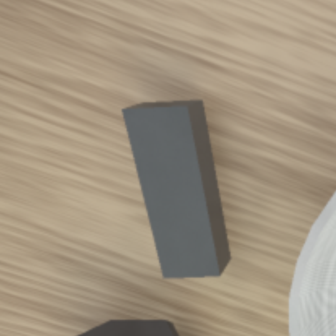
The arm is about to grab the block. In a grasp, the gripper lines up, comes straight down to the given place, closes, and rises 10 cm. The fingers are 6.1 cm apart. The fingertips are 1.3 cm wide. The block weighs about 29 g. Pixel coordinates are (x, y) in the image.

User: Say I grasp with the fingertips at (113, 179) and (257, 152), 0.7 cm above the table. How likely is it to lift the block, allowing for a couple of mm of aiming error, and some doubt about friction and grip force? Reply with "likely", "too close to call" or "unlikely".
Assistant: likely
